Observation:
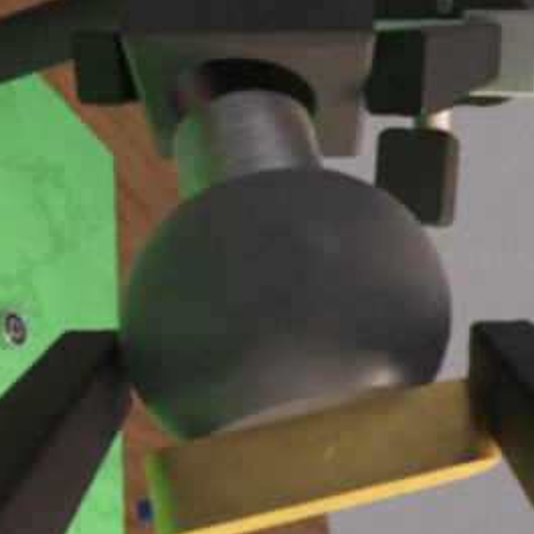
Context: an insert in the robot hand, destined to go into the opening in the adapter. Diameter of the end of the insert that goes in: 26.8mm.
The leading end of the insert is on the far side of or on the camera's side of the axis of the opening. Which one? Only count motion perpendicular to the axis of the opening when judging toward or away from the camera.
camera's side

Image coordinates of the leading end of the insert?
(241, 131)

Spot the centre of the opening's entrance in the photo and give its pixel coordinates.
(241, 106)

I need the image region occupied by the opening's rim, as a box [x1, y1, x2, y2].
[167, 60, 313, 145]

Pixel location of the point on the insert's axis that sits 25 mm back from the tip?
(269, 247)

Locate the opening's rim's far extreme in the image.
(241, 145)

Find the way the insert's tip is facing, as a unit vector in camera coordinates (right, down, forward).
[-0.24, -0.92, 0.32]

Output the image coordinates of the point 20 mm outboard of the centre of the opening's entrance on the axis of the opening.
(241, 196)

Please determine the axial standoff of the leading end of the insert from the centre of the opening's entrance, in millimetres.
7.9

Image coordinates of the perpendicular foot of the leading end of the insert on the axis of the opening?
(241, 141)

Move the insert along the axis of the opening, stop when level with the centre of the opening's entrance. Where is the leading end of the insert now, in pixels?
(241, 96)

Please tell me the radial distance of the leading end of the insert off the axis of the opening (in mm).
3.3
